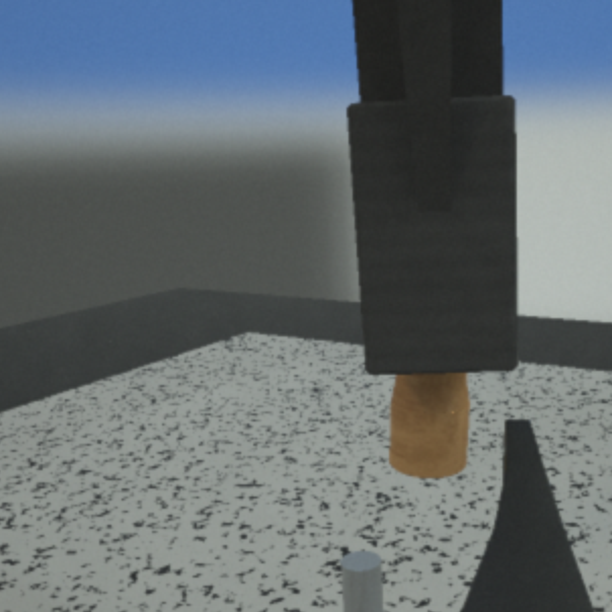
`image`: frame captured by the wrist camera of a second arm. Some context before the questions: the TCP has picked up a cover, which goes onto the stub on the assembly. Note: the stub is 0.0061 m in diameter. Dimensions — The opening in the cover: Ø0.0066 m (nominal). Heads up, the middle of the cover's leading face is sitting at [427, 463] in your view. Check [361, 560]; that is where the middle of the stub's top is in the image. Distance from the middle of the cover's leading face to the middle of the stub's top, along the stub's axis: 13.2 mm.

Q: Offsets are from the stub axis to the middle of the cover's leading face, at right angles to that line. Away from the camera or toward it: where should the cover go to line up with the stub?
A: Toward it
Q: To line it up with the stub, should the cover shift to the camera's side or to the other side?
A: the camera's side
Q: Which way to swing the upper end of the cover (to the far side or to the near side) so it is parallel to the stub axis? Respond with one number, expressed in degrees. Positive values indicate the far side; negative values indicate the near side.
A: 0.3
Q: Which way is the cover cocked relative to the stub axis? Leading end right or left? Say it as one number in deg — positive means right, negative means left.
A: -3.2
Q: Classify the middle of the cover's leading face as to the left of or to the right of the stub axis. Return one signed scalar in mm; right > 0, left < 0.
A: 11
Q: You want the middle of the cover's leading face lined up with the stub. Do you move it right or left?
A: Left
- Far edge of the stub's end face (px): [361, 550]
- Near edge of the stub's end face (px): [360, 571]
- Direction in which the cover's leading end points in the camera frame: [-0.04, 0.95, 0.31]
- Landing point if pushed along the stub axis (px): [429, 541]
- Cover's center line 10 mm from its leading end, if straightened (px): [426, 400]
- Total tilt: 3.2°
